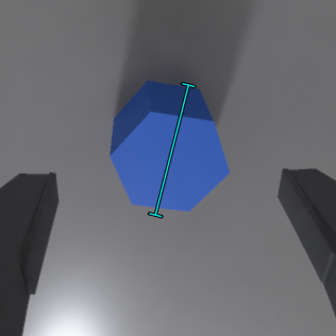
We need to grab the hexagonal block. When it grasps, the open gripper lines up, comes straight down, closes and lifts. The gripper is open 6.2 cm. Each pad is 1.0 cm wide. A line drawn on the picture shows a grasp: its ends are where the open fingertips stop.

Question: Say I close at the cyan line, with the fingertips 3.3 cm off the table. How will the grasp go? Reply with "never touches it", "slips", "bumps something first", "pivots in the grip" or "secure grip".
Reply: secure grip
